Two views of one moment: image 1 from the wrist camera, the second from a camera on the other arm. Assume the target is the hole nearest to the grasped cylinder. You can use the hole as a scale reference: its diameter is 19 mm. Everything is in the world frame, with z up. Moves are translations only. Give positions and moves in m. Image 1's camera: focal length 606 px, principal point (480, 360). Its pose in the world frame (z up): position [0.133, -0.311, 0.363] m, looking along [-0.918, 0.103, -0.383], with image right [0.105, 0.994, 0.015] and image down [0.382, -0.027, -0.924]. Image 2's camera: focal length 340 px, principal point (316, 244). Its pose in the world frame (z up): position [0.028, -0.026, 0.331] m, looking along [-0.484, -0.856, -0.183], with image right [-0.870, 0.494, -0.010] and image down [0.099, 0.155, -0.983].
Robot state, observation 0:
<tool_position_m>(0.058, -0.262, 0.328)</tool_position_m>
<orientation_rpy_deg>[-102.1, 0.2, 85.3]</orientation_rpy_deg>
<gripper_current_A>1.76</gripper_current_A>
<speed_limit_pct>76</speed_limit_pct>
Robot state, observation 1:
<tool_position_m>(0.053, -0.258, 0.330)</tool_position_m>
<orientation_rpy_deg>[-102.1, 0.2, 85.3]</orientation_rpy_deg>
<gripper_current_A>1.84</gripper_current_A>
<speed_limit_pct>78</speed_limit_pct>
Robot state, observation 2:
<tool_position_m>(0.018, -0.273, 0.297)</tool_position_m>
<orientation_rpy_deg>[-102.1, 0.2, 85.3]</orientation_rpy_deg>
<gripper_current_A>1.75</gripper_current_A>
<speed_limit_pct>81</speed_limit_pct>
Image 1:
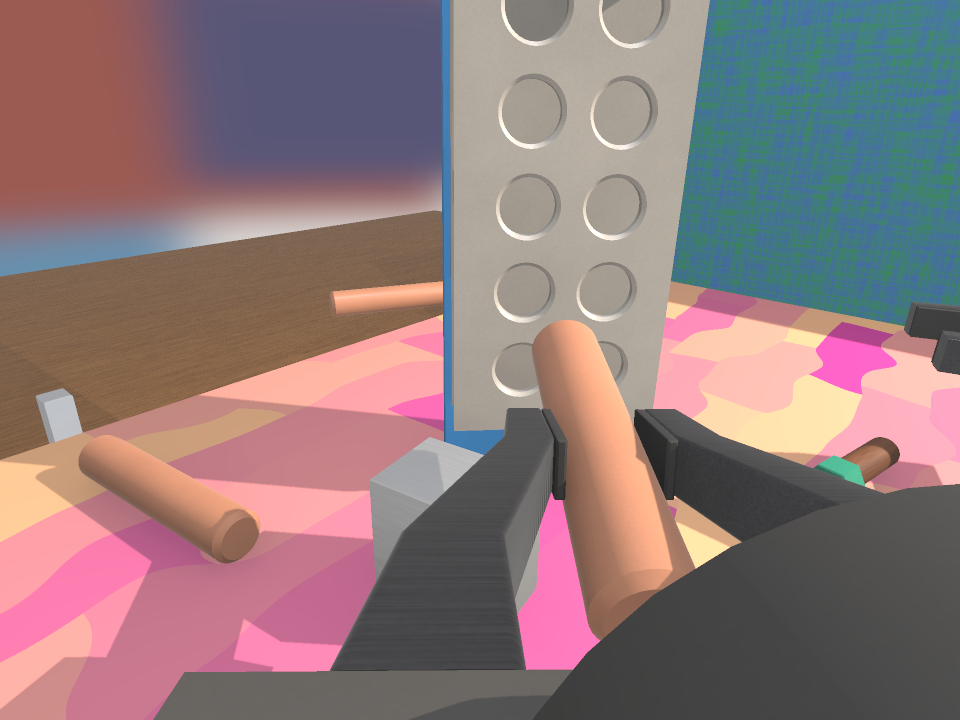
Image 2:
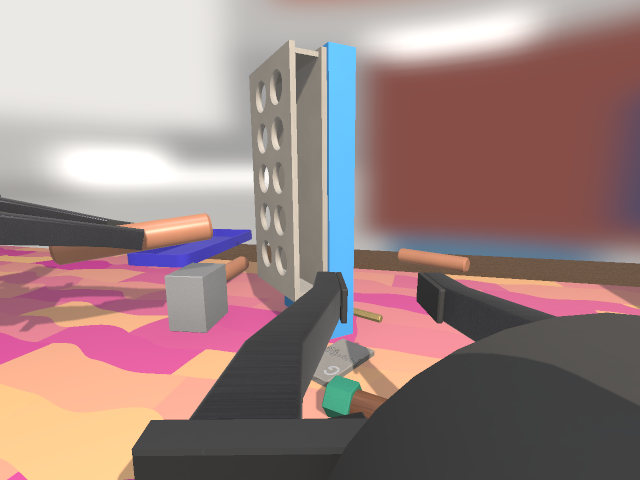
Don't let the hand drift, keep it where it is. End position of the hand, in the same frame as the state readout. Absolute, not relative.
(0.018, -0.273, 0.297)

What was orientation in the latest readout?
[-102.1, 0.2, 85.3]

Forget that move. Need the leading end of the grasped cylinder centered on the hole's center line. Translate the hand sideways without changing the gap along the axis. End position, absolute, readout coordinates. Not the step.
(0.018, -0.278, 0.301)
